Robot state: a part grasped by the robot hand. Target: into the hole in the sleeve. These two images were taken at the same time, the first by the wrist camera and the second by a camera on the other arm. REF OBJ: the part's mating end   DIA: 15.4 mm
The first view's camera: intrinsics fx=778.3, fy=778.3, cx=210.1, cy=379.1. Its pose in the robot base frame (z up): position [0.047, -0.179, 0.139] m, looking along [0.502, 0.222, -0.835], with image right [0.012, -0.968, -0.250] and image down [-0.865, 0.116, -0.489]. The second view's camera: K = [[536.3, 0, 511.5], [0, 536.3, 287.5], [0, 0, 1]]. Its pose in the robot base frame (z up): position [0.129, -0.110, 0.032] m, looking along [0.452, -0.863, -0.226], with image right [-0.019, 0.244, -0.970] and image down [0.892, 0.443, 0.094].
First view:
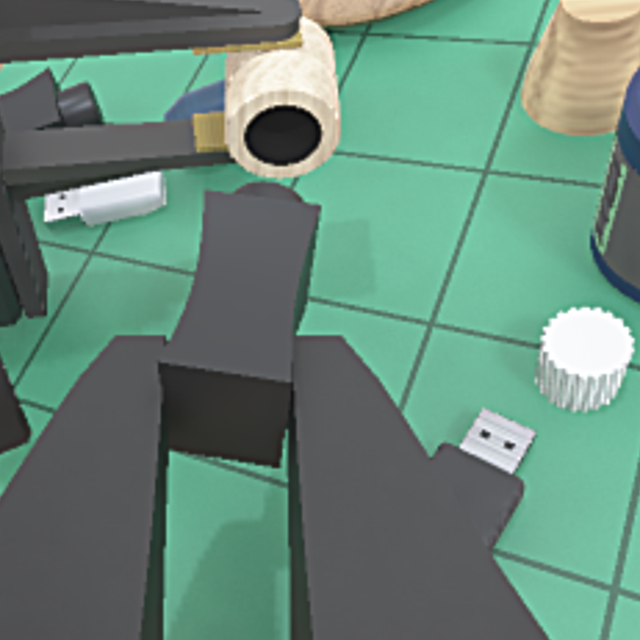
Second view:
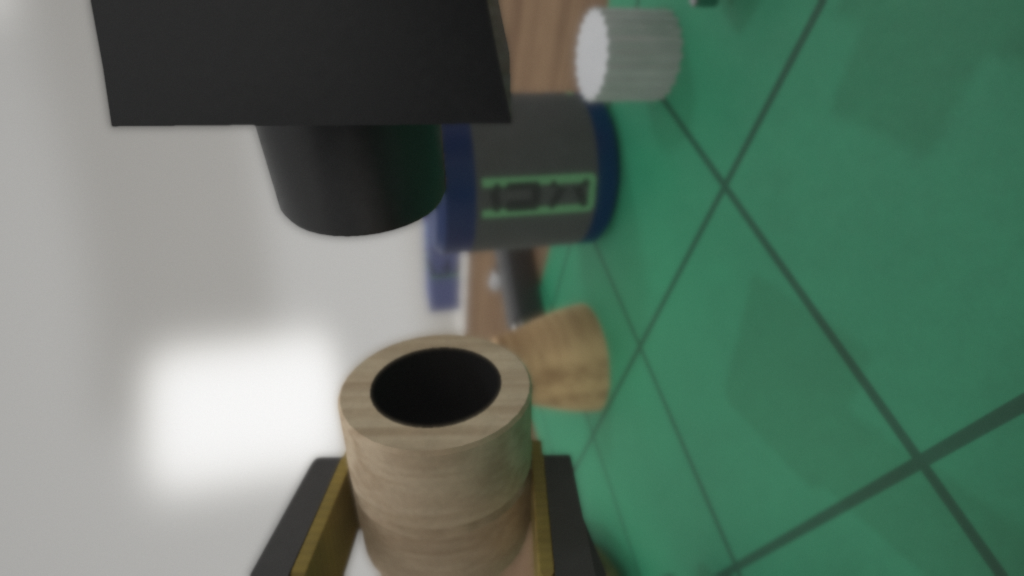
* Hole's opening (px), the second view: [436, 383]
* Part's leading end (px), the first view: [268, 210]
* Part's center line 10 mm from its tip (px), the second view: [345, 88]

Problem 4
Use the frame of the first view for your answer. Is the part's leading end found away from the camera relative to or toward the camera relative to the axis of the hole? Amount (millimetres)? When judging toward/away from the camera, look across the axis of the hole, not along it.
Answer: Toward, 5 mm

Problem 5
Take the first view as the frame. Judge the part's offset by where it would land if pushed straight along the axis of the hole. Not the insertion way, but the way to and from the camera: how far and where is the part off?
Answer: 5 mm too close to the camera

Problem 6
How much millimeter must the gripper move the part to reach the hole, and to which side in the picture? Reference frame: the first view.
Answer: 3 mm to the right

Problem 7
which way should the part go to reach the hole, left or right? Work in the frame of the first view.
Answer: right

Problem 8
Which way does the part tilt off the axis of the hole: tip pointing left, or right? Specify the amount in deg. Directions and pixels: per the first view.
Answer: Right, 10 degrees

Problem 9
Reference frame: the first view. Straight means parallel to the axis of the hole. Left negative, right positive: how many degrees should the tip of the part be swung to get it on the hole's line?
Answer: -10°
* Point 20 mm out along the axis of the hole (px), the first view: [286, 209]

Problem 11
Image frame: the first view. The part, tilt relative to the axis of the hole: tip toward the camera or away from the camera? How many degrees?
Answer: Away, 1 degree
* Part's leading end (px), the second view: [366, 196]
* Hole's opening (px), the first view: [282, 136]
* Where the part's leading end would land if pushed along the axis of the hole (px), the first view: [265, 118]
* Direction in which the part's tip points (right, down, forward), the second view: [0.01, 0.80, 0.60]
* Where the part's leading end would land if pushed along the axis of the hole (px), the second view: [393, 403]
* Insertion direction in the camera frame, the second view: [0.00, 0.89, 0.46]
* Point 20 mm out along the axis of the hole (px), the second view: [423, 229]
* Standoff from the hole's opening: 25 mm

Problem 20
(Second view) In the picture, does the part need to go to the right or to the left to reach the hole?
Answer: It needs to go to the right.

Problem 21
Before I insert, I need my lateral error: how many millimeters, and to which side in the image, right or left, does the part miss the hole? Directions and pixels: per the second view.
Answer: 5 mm, left

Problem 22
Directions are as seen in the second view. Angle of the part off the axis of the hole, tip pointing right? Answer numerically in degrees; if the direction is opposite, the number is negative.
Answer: 2

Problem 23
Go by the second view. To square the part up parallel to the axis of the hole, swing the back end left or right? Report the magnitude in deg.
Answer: Right, 2 degrees
